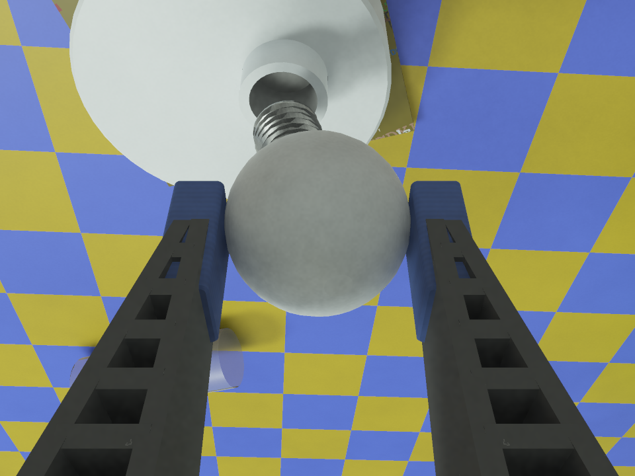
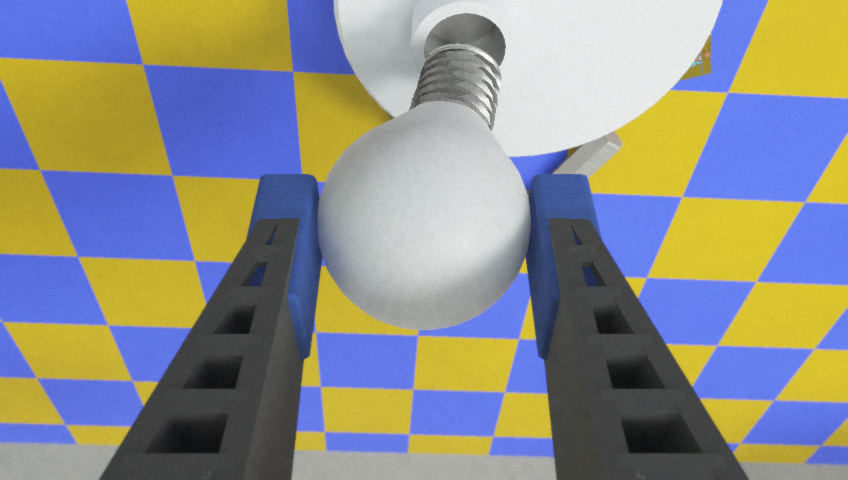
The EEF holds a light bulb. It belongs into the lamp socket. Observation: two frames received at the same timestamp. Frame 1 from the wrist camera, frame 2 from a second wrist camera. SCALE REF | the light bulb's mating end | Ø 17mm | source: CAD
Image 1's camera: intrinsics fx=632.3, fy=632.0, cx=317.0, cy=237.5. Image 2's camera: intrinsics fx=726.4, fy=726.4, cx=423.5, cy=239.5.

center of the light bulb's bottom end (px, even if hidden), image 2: (462, 74)
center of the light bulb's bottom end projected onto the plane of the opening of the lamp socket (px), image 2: (460, 46)
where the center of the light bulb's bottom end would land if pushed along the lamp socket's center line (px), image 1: (286, 104)
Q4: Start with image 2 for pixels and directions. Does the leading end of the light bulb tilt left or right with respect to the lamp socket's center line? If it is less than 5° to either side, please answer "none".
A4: right
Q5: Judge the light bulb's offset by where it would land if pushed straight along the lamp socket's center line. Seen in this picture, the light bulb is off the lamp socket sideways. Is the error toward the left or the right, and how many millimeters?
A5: Toward the left, 0.8 mm
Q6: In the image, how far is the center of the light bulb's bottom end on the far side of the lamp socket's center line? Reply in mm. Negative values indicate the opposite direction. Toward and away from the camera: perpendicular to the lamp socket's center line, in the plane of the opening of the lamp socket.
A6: -1.1
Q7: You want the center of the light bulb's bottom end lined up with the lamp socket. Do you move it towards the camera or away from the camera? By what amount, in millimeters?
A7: away, 1.1 mm
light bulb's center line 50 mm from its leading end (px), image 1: (329, 259)
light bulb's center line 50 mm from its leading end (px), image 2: (410, 276)
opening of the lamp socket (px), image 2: (464, 50)
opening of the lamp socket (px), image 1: (283, 101)
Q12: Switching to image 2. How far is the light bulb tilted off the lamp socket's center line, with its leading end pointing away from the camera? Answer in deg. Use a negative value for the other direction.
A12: -6.7
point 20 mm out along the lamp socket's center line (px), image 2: (468, 106)
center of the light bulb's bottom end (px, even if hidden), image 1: (285, 129)
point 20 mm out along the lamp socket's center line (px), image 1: (280, 151)
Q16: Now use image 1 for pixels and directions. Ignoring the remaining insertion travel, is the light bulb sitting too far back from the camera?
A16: Yes.
